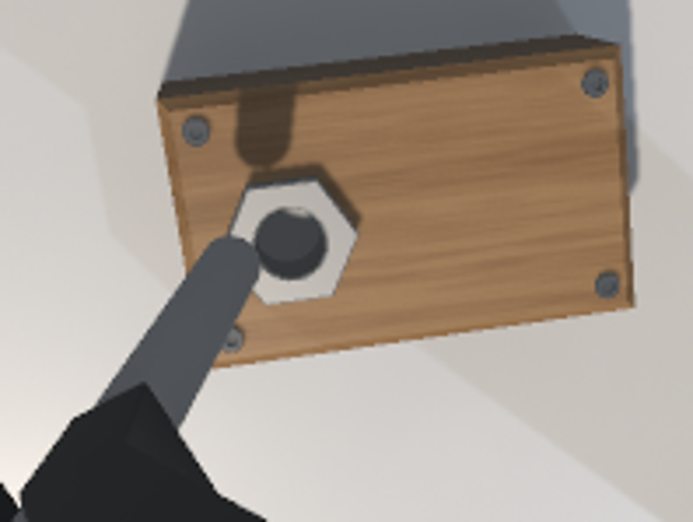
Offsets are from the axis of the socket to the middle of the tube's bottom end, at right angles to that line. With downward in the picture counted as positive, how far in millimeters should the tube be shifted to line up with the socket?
+1.3 mm
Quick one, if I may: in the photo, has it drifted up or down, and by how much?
Up, 1.3 mm
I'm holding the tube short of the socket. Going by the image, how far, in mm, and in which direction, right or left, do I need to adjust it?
9.7 mm, right
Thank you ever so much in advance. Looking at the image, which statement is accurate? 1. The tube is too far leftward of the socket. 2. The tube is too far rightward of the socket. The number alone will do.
1
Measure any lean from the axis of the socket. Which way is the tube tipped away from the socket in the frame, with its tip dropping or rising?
rising
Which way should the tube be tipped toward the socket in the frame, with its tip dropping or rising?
dropping
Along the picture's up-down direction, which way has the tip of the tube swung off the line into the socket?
Upward
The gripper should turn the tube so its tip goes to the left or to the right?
So the tip goes to the left.
